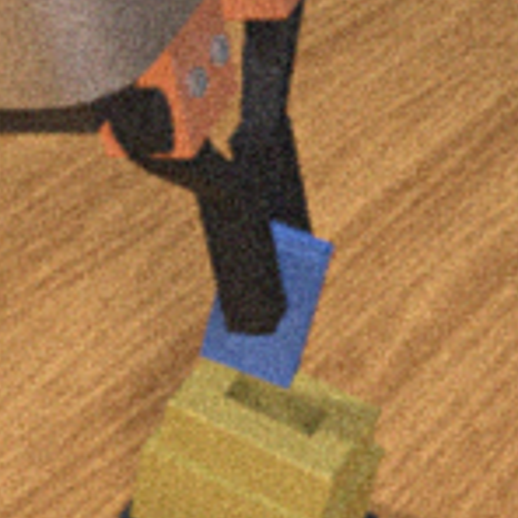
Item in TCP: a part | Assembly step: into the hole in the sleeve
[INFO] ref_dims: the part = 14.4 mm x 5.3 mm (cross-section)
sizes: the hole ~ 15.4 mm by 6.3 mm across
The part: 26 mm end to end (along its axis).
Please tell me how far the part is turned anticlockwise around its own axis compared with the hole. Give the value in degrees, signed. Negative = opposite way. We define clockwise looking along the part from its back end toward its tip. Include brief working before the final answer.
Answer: Across its tip, its midline runs from (209, 351) to (287, 381)
Matched to the hole, that would run from (211, 348) to (285, 383)
So it's rolled about 7° anticlockwise
Final answer: 7
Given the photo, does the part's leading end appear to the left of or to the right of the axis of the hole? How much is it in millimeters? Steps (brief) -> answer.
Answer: Tip at (248, 366), hole at (275, 404)
Gap along the axis ≈ 7.0 mm
Pushed straight in, it lands at (241, 398)
Its miss has a component of 34.7 px to the left
Scale that way ≈ 6.47 px/mm
Offset = 34.7 / 6.47 = 5.4 mm
Final answer: Left, 5.4 mm
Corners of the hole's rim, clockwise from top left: (240, 372), (328, 413), (311, 437), (222, 395)
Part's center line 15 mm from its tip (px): (268, 290)
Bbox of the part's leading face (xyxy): [205, 344, 291, 388]
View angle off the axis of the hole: 47 deg
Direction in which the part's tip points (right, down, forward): [-0.11, 0.76, 0.65]
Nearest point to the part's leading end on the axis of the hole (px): (283, 372)
